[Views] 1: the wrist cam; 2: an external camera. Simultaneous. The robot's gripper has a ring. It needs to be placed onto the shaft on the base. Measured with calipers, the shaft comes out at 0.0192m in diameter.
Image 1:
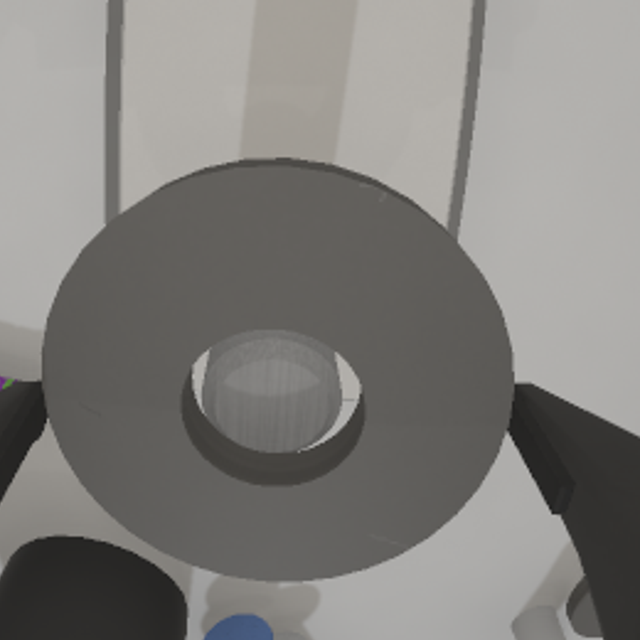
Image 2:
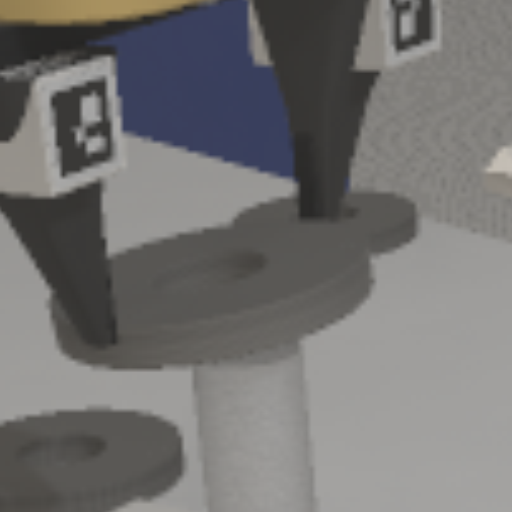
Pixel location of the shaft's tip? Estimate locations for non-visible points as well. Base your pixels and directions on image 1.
[271, 408]
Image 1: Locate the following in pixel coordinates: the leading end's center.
[276, 384]
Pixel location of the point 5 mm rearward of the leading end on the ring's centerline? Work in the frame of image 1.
[273, 404]
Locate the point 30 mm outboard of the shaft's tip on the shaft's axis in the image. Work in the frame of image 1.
[269, 586]
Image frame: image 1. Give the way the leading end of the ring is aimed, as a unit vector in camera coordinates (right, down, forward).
[0.07, -0.26, 0.96]
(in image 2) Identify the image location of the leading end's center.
[215, 311]
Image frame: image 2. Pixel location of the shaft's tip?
[244, 338]
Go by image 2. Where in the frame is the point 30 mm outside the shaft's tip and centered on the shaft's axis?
[226, 160]
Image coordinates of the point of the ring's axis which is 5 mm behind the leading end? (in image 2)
[209, 283]
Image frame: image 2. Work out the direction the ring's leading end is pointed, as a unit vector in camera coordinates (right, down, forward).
[0.18, 0.86, 0.47]
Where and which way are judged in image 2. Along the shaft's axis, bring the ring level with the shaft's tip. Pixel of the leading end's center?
[217, 333]
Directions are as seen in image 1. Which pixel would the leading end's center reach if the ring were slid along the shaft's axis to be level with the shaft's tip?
[276, 368]
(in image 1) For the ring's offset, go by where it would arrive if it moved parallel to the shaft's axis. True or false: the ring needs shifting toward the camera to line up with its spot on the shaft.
False
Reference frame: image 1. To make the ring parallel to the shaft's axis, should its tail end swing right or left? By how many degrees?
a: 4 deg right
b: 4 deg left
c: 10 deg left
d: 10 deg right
a
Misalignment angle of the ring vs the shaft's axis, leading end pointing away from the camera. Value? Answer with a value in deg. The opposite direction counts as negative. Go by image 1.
4
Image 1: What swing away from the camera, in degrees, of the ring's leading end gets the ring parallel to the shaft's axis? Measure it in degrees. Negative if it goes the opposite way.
-4
